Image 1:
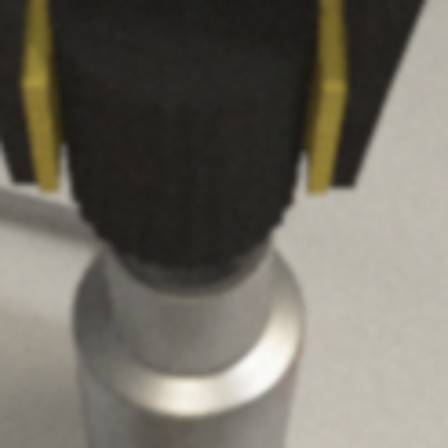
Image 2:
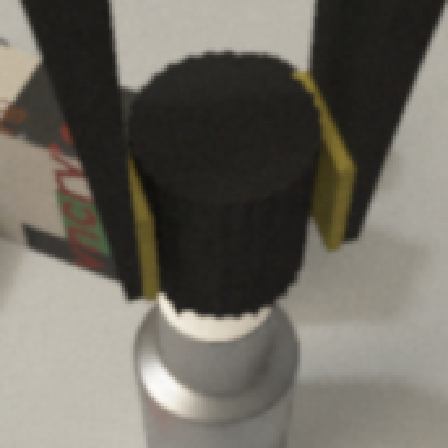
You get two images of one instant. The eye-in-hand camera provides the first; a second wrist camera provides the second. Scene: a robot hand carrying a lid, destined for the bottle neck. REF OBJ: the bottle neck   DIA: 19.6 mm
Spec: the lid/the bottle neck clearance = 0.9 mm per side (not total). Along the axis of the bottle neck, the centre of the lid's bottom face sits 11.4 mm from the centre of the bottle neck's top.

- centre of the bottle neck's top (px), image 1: x=190, y=226
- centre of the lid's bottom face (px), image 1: x=183, y=170
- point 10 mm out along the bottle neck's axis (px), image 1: x=191, y=177
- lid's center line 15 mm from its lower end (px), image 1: x=183, y=83
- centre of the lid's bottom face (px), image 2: x=222, y=248
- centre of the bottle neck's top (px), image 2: x=216, y=289
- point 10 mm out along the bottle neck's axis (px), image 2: x=216, y=254
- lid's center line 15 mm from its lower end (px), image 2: x=223, y=187
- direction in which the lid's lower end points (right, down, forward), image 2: [0.00, 0.46, 0.89]
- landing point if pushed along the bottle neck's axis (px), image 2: x=221, y=288
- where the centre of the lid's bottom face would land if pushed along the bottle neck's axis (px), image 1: x=182, y=226
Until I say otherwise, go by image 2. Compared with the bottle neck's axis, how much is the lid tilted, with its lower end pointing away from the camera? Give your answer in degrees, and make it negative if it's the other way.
0
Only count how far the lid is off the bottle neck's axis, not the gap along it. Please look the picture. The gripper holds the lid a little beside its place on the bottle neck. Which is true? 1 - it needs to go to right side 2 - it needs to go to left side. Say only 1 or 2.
2
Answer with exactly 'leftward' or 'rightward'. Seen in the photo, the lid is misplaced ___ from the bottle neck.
rightward
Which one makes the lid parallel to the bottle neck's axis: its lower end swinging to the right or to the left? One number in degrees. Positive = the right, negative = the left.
0
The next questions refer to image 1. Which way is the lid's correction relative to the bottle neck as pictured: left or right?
Right
